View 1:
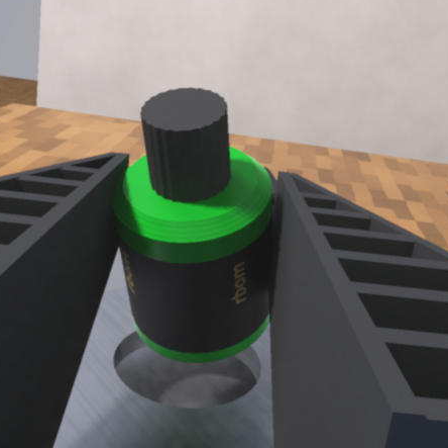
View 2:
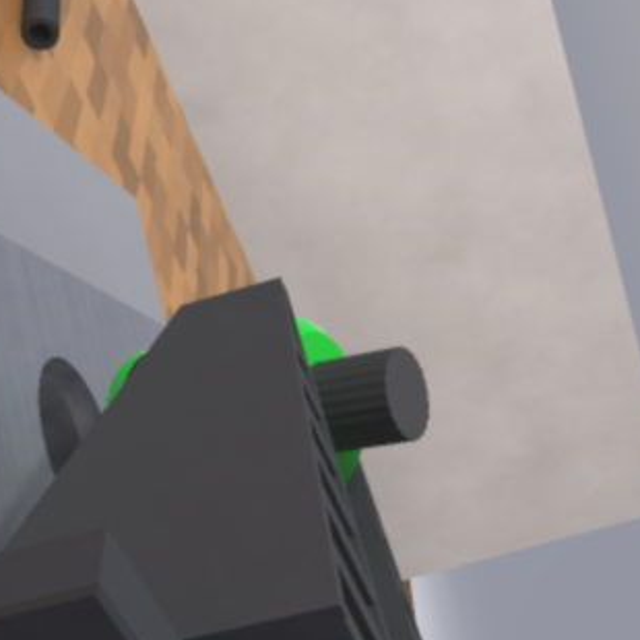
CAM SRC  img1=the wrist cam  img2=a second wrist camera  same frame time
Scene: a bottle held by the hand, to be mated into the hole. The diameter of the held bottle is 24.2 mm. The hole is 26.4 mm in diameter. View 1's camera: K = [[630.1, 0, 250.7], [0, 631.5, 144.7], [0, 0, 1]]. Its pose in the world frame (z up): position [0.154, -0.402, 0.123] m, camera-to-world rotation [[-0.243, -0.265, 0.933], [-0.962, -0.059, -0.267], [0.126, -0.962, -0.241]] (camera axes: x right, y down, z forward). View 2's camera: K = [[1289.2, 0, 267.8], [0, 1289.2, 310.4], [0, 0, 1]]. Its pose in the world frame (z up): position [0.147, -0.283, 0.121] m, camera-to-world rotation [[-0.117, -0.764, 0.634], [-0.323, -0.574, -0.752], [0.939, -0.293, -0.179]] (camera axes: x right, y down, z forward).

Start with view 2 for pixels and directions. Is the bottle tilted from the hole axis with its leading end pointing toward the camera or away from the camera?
away
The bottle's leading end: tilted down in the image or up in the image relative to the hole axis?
up
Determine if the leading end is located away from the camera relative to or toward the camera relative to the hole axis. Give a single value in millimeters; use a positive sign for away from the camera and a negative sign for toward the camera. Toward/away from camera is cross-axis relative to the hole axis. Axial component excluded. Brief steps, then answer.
View 2: leading end at (149, 436), hole at (80, 445)
View 1: leading end at (204, 312), hole at (188, 359)
Let g be the gap along the axis, d the offset away from view 2's camera, and s the offset downward in view 2
s ≈ 1.7 mm
In view 2 it looks 9.6 mm out along the axis: 0.94 g + 0.34 d = 9.6
In view 1 it looks 1.8 mm across the axis (right is positive): 0.66 d + 0.75 s = 1.8
Solving: g = 9.9 mm, d = 0.8 mm
Answer: 0.8
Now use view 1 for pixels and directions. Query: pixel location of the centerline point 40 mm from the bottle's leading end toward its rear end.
(184, 115)
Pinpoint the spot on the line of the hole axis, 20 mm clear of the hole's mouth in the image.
(200, 257)
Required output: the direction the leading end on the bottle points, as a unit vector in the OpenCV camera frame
[0.03, 0.84, 0.55]
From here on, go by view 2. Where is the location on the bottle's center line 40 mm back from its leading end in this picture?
(399, 394)
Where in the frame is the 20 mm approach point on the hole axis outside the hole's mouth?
(210, 406)
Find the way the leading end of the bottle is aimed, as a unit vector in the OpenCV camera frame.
[-0.84, 0.18, 0.51]
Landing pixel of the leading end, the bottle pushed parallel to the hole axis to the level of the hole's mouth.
(85, 455)
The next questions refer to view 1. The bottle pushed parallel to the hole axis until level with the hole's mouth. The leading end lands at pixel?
(198, 362)
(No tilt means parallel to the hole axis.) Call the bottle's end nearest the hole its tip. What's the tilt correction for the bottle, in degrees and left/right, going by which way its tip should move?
9° left
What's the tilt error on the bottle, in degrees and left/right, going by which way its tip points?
9° right
